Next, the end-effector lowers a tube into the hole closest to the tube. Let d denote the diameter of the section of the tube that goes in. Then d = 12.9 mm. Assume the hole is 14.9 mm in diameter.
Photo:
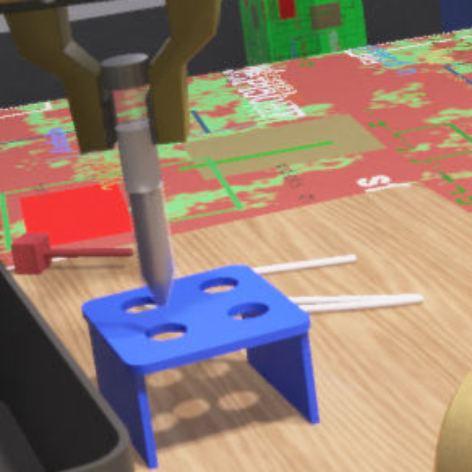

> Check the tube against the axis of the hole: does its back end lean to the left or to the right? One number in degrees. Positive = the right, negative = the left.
0
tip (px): (162, 306)
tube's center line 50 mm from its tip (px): (141, 168)
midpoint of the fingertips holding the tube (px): (135, 141)
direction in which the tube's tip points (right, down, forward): [0.15, 0.96, 0.23]
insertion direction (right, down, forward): [0.15, 0.96, 0.23]
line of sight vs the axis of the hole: 68 deg
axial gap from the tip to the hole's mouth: 9.5 mm
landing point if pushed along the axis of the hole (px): (166, 331)
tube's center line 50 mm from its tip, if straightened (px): (142, 168)
